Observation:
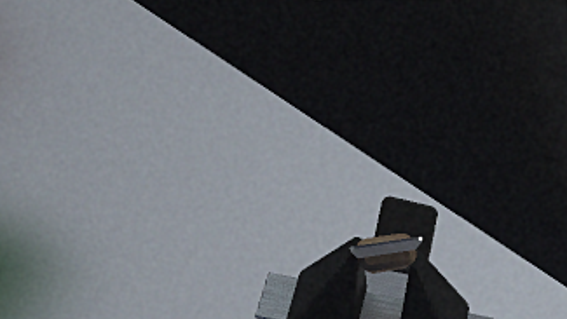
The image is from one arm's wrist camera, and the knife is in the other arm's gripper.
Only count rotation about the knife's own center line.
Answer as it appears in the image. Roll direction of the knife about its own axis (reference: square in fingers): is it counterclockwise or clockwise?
Counterclockwise
